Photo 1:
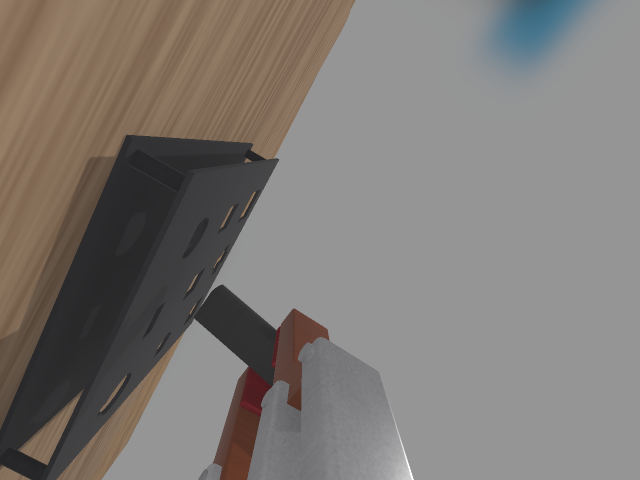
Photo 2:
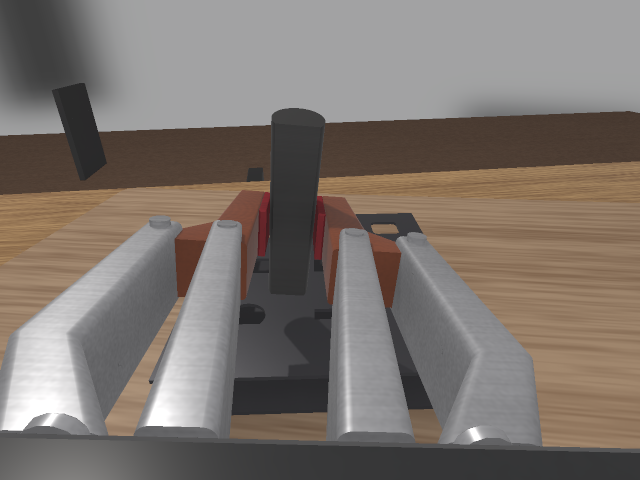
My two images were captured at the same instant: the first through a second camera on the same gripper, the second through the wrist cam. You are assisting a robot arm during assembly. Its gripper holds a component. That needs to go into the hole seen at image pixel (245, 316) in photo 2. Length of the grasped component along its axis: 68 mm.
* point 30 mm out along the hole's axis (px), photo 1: (272, 281)
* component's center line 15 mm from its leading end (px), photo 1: (240, 328)
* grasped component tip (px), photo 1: (208, 301)
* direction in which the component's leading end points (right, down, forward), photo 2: [-0.10, 0.76, 0.64]
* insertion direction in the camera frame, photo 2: [0.01, 0.88, 0.47]
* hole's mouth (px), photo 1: (195, 238)
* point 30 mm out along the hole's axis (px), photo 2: (236, 251)

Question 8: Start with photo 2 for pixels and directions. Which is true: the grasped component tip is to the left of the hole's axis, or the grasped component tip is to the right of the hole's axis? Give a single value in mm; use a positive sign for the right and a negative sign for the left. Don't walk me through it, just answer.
17.9

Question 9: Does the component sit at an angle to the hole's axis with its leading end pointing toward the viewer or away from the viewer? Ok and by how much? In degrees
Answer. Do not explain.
13° away

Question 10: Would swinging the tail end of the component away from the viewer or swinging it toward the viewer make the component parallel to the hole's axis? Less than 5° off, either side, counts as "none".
away
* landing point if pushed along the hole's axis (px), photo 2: (289, 315)
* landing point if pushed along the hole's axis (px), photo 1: (173, 281)
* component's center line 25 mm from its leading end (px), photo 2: (291, 237)
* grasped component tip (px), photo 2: (287, 286)

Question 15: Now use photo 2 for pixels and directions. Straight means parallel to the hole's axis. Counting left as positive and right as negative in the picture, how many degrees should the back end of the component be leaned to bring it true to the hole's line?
4°

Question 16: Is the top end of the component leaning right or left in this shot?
Right.
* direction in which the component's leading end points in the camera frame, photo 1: [-0.78, -0.62, 0.12]

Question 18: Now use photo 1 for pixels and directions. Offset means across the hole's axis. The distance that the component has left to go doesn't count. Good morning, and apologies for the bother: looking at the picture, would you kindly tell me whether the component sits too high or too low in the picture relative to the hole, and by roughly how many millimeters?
Too low, by 16.5 mm
